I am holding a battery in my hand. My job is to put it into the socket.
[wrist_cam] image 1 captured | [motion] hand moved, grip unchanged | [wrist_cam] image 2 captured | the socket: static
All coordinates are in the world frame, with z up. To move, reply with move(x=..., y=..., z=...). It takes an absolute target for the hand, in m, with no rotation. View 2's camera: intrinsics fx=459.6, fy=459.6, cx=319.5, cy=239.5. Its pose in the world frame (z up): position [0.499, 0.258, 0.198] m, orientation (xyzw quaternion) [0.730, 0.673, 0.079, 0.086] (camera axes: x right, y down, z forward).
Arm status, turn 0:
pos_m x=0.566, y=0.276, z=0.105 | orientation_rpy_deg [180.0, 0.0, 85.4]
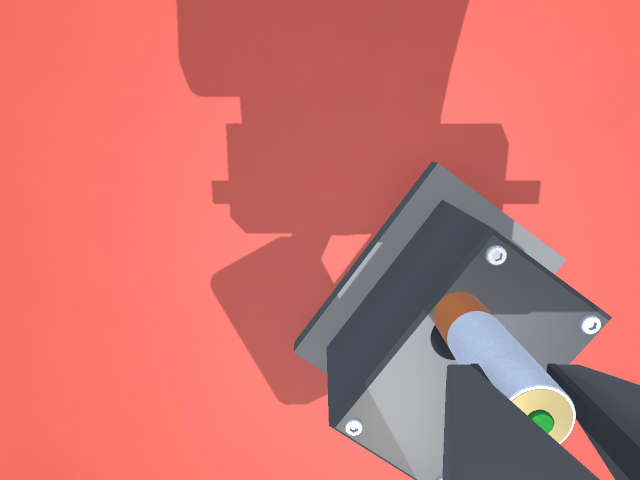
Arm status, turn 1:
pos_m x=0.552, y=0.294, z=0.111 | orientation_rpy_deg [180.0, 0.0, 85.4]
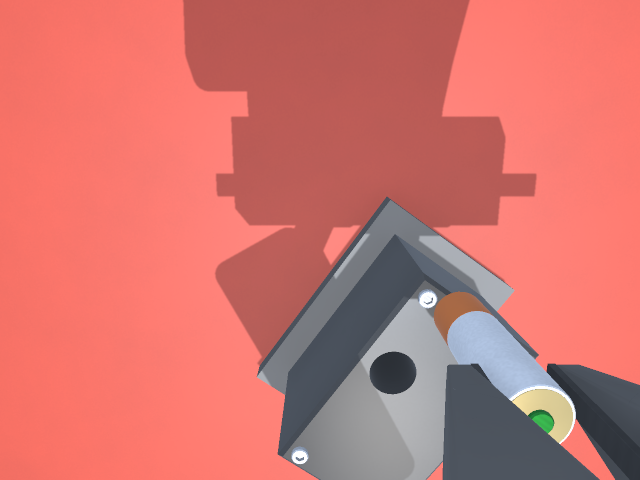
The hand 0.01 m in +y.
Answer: move(x=0.552, y=0.304, z=0.111)
